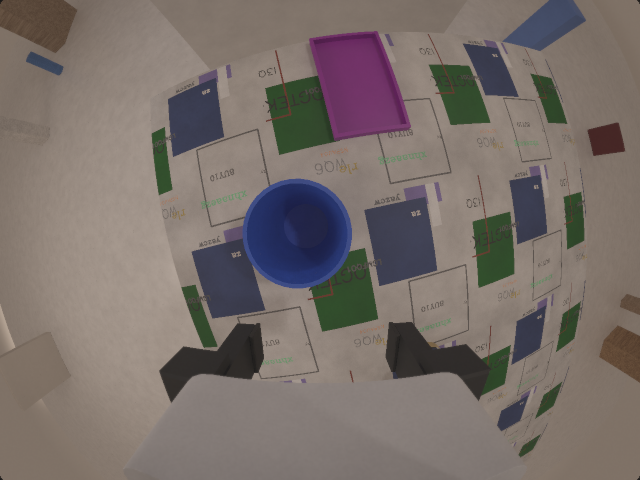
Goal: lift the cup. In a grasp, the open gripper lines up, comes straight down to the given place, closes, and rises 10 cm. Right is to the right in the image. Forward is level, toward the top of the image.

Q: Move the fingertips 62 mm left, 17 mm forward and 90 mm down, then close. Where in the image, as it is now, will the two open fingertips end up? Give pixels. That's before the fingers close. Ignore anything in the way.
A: (217, 267) and (287, 268)

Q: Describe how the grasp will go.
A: A finger hits the cup on the way in.

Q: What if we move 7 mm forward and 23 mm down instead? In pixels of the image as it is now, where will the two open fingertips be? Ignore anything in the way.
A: (270, 311) and (378, 310)

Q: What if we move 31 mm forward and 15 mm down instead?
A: (264, 276) and (384, 275)
